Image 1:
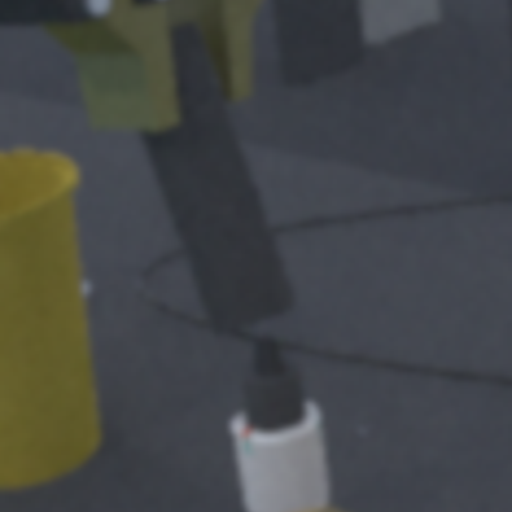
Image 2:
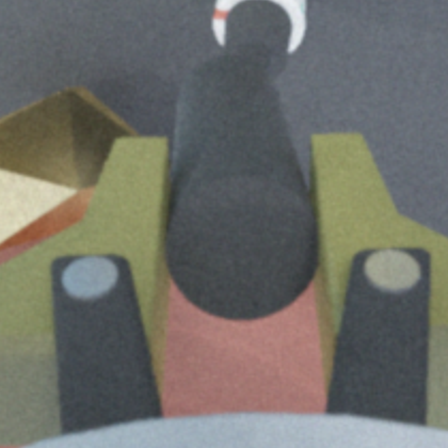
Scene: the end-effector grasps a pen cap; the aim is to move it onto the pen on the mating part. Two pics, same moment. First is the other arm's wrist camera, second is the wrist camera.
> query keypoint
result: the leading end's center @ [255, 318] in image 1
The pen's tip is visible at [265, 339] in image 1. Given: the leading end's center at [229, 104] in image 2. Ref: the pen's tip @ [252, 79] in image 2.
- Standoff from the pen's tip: 5.6 mm
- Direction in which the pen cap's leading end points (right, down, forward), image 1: [0.33, 0.92, 0.22]
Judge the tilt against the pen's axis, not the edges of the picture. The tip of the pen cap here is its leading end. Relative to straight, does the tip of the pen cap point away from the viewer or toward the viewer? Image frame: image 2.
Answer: away
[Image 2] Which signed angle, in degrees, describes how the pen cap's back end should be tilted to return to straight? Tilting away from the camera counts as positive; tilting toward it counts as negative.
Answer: +21°
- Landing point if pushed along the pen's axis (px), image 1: [259, 348]
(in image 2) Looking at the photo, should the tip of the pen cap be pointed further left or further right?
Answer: It should be pointed further right.
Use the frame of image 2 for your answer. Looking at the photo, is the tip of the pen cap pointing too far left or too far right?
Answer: It's pointing too far left.
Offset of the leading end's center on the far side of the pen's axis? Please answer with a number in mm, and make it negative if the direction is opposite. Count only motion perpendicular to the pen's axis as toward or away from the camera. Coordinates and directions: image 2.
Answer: 1.3
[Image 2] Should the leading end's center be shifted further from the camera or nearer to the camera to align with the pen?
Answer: Nearer
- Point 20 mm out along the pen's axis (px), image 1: [250, 231]
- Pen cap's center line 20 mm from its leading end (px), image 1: [214, 206]
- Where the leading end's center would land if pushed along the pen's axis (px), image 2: [232, 83]
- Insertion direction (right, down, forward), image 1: [0.11, 0.85, 0.51]
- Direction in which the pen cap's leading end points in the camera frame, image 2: [-0.05, -0.22, 0.97]
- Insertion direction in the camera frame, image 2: [0.07, -0.54, 0.84]
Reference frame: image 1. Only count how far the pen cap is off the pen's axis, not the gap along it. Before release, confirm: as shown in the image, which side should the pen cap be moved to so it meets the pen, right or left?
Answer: Right
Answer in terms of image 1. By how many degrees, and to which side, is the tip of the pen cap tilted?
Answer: 12° to the right
